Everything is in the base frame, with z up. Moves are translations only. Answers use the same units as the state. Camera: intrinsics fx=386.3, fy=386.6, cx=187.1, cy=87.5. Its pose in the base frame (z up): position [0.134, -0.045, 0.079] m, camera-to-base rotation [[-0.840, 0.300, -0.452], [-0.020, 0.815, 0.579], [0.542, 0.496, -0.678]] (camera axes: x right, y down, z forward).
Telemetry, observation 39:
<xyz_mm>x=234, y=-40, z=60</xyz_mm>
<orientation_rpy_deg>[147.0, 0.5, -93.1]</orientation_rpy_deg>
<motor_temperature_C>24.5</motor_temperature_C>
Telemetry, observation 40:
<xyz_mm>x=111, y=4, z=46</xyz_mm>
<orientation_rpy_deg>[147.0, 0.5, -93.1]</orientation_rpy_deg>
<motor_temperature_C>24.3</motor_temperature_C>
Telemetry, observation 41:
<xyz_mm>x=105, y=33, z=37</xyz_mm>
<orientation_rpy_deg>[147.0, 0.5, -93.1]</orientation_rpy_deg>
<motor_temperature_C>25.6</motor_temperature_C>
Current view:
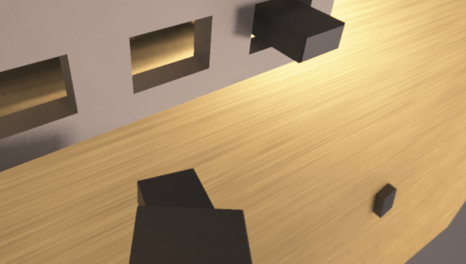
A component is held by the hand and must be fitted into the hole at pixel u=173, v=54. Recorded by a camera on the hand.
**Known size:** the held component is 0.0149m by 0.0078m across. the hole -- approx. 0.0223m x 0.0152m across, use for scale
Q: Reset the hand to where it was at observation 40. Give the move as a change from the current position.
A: x=6, y=-29, z=9
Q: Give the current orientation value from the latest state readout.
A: [147.0, 0.5, -93.1]
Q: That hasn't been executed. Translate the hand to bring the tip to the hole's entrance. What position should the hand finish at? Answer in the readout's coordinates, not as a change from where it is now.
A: x=96, y=2, z=26
